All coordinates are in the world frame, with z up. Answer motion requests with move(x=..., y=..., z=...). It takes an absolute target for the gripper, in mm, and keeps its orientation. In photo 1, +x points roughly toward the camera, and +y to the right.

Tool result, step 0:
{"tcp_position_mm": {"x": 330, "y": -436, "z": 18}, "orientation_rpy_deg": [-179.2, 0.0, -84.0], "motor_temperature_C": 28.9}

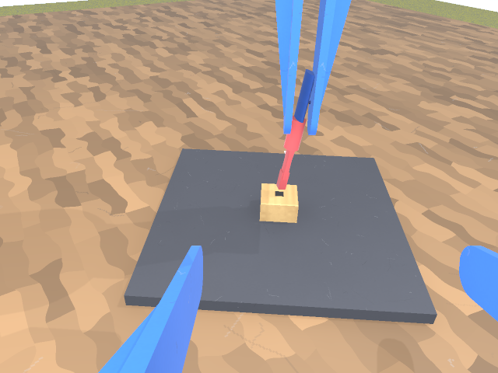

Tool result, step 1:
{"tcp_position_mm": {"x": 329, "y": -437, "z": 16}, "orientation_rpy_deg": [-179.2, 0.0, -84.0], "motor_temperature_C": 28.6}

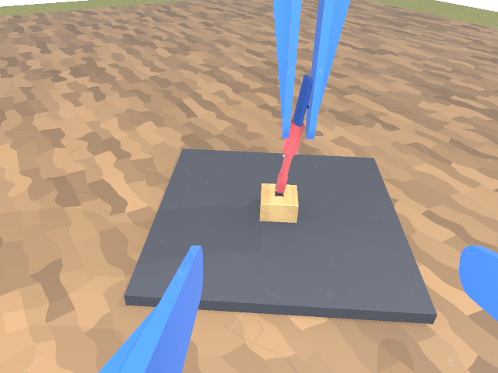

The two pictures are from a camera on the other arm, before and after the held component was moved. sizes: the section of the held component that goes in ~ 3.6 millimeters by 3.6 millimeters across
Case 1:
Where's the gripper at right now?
{"x": 329, "y": -437, "z": 16}

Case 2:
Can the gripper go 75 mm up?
move(x=329, y=-437, z=91)

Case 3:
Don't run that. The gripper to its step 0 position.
move(x=330, y=-436, z=18)
